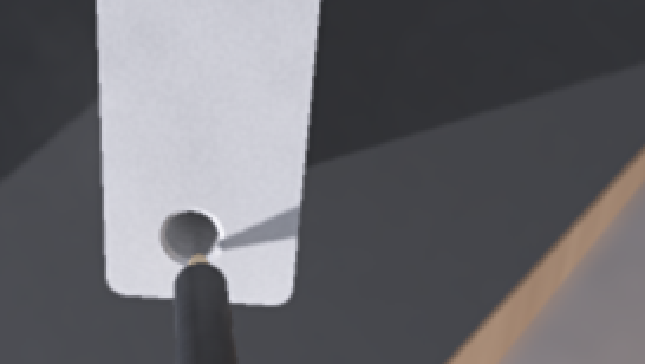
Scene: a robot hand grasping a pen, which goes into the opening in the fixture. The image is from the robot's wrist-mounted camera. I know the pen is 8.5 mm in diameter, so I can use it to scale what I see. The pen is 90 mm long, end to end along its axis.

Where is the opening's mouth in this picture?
(192, 238)
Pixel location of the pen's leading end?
(198, 253)
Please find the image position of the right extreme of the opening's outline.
(218, 242)
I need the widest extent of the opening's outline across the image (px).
55 px
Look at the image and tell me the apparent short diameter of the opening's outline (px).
48 px
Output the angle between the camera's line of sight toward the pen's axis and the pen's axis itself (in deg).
27 deg
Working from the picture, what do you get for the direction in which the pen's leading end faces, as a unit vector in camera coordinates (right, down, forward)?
[-0.11, -0.60, 0.79]
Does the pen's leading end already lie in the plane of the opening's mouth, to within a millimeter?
yes
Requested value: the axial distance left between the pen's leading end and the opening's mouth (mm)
0.2 mm
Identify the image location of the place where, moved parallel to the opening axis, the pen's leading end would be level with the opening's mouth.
(198, 252)
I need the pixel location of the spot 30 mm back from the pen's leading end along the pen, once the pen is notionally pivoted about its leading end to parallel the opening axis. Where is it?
(184, 353)
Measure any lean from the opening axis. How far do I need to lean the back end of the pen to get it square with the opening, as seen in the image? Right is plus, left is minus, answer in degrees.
-6°
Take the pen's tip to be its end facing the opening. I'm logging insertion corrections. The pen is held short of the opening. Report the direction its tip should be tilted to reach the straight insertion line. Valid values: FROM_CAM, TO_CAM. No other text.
TO_CAM
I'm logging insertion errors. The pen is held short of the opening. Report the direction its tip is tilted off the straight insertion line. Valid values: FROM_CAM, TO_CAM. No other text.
FROM_CAM
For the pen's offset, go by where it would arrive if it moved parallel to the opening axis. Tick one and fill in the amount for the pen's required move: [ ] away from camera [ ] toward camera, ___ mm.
Toward camera, 2.4 mm
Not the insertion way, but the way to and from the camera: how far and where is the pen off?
2.4 mm too far from the camera
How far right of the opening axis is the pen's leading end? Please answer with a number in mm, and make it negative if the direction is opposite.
+1.3
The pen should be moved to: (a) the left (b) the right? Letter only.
a
